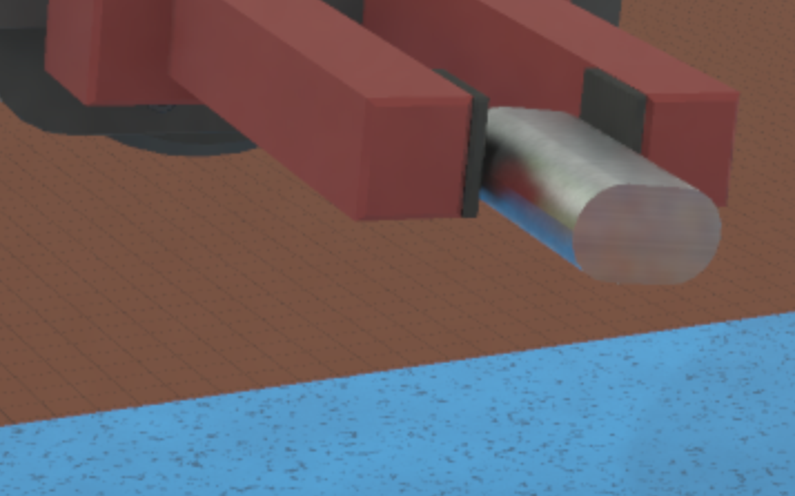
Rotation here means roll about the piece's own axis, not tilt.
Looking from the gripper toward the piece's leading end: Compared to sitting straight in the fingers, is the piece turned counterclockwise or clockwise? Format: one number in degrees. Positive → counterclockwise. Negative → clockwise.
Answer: +5.4
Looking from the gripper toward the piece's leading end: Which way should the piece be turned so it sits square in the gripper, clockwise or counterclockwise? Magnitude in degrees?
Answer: clockwise, 5.4 deg
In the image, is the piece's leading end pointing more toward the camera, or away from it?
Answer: toward
